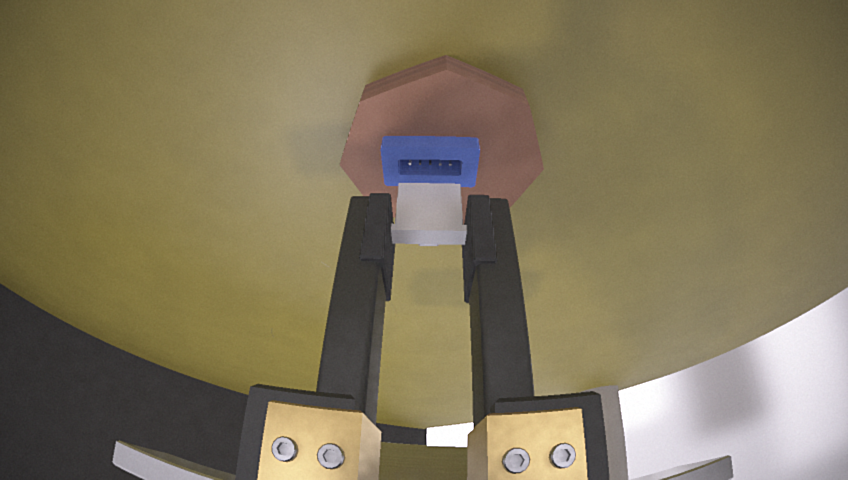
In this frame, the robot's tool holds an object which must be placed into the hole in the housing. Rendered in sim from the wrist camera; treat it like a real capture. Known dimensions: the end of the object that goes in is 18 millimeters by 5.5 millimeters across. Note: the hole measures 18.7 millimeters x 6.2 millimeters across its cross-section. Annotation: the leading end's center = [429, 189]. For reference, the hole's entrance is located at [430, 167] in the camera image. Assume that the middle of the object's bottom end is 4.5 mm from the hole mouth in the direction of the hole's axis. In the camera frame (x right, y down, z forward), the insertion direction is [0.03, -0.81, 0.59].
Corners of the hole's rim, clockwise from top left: [397, 159], [462, 160], [461, 175], [398, 174]
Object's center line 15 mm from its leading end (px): [428, 228]
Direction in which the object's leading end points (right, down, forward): [0.03, -0.80, 0.59]
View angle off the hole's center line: 42 degrees
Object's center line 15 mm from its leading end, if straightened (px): [428, 229]
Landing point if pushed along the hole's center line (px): [429, 178]

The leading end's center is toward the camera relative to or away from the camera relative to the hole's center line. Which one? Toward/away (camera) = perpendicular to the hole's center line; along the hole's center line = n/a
Away

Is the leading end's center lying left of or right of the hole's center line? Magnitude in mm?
0 mm

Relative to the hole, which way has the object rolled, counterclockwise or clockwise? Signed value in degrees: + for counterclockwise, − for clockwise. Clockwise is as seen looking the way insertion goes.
0

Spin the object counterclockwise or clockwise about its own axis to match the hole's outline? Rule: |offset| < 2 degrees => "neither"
neither
